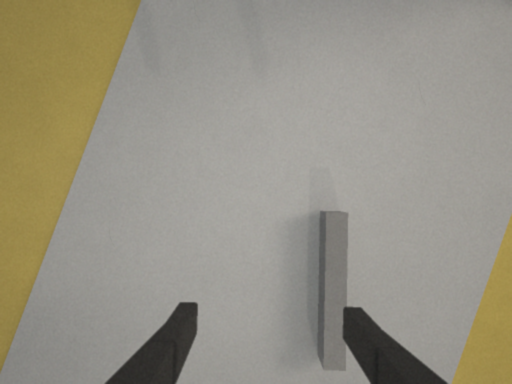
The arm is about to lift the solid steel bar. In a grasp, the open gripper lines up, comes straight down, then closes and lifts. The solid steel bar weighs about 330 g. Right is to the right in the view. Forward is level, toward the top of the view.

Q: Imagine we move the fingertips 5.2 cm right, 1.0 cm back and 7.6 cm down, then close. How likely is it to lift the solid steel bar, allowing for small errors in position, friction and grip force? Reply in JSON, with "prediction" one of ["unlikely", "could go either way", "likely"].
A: {"prediction": "likely"}

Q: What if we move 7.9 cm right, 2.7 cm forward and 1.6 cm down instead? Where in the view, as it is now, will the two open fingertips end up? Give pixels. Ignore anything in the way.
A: [339, 259] and [467, 262]

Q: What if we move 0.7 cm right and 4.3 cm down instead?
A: [222, 287] and [331, 290]

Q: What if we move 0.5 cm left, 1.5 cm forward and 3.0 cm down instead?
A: [200, 270] and [317, 274]

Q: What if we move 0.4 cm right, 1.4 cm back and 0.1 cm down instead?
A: [206, 343] and [349, 347]

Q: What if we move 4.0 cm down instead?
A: [211, 289] and [321, 292]

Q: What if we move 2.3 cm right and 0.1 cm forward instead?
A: [241, 317] and [386, 321]

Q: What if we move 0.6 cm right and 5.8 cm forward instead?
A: [209, 205] and [353, 209]

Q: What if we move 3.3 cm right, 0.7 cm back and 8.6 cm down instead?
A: [258, 276] and [344, 278]
